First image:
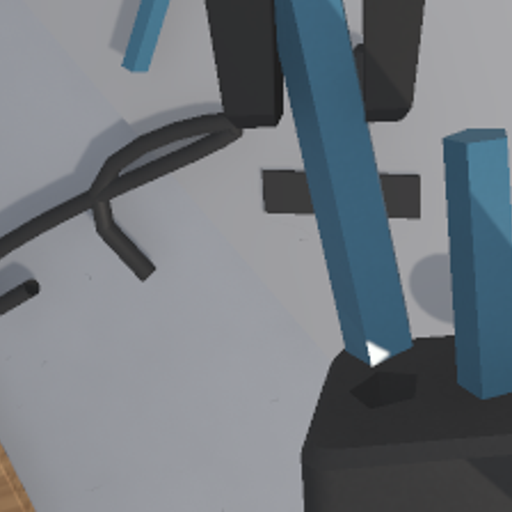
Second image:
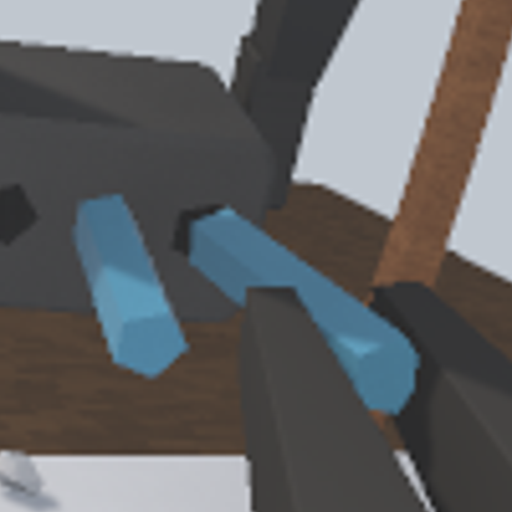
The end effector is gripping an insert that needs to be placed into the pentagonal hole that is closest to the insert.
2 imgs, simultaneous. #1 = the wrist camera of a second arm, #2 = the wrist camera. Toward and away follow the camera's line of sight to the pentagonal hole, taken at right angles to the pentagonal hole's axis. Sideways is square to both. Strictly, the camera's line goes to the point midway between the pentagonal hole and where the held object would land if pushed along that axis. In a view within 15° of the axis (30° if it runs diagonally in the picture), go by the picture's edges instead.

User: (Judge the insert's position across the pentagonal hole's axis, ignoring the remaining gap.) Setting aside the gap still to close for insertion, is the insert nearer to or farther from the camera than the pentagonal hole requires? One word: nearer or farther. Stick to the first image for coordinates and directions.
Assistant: nearer
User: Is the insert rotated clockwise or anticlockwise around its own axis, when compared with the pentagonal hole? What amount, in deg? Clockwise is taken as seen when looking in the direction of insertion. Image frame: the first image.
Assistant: anticlockwise, 7 degrees
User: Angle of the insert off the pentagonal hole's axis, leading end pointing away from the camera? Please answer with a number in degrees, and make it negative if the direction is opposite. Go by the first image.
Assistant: 9
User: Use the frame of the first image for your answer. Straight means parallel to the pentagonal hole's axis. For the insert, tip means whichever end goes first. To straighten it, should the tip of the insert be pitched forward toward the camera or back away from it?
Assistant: The tip should be pitched forward toward the camera.
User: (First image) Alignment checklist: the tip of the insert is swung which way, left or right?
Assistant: right
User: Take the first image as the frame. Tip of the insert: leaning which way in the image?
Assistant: Right
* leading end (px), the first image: [381, 341]
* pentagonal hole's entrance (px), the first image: [386, 388]
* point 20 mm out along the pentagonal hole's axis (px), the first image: [376, 240]
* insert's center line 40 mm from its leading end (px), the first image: [319, 50]
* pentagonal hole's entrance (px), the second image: [202, 232]
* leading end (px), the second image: [217, 240]
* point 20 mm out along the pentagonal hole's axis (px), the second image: [236, 300]
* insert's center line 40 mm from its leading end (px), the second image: [348, 344]
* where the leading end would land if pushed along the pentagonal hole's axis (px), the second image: [204, 216]
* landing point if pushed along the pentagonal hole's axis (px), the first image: [385, 398]
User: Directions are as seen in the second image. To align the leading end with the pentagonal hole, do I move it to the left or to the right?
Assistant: left
